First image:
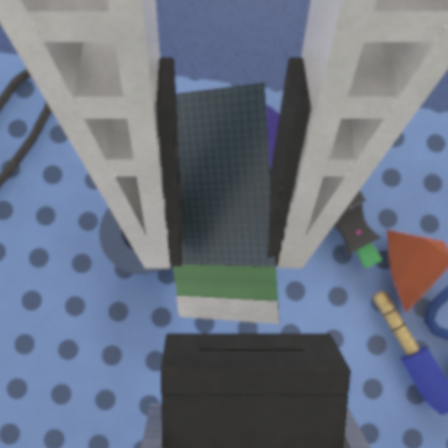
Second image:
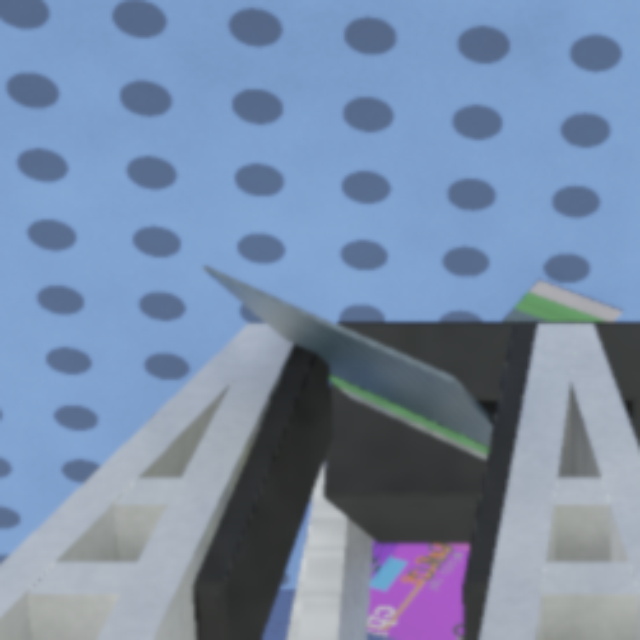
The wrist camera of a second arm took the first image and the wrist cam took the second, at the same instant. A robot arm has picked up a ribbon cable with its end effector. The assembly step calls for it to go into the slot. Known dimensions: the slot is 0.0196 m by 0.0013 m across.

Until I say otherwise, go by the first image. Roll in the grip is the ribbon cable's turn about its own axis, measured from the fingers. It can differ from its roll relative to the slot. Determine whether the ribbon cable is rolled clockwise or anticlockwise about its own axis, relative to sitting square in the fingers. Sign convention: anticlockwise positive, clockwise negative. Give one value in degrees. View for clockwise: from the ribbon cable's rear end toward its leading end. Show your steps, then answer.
Across its leading end, its midline runs from [181, 316] to [277, 323]
Square in the fingers, that would run from [175, 324] to [279, 314]
So it's rolled about 24° clockwise
=> -24
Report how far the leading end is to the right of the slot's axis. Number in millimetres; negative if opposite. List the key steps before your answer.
Leading end at [227, 319], slot at [251, 349]
Gap along the axis ≈ 7.8 mm
Pushed straight in, it lands at [226, 359]
Its miss has a component of 24.9 px to the left
Scale that way ≈ 5.44 px/mm
Offset = 24.9 / 5.44 = 4.6 mm
=> -4.6
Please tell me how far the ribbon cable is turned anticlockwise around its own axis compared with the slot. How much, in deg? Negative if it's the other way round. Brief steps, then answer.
Across its leading end, its midline runs from [181, 316] to [277, 323]
Matched to the slot, that would run from [175, 324] to [279, 314]
So it's rolled about 24° clockwise
=> -24
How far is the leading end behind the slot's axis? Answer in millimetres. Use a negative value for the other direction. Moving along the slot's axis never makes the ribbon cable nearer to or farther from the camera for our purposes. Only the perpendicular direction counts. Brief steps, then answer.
Leading end at [227, 319], slot at [251, 349]
Gap along the axis ≈ 7.8 mm
Pushed straight in, it lands at [226, 359]
Its miss has a component of 11.1 px toward the viewer
Scale that way ≈ 2.46 px/mm
Offset = 11.1 / 2.46 = 4.5 mm
=> -4.5
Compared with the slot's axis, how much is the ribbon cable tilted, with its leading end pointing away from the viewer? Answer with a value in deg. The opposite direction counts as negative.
-1
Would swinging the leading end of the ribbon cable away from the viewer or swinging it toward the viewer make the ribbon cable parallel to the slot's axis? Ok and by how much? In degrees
1° away
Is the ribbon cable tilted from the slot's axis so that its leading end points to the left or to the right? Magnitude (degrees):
6° right
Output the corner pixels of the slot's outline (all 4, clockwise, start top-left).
[199, 347], [303, 347], [304, 350], [199, 350]
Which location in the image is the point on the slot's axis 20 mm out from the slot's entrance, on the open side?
[255, 246]
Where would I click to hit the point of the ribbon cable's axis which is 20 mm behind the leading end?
[217, 206]
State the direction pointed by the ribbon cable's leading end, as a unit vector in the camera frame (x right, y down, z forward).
[0.10, 0.95, 0.29]
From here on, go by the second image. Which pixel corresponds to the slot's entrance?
[519, 406]
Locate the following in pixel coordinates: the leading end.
[450, 439]
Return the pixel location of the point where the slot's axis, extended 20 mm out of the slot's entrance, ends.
[499, 358]
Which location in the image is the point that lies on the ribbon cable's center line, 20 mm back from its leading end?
[393, 385]
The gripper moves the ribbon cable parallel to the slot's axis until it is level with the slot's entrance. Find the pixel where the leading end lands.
[461, 455]
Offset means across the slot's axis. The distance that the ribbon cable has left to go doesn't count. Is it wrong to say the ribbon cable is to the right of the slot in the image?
Yes
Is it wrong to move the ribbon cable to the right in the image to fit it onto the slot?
No
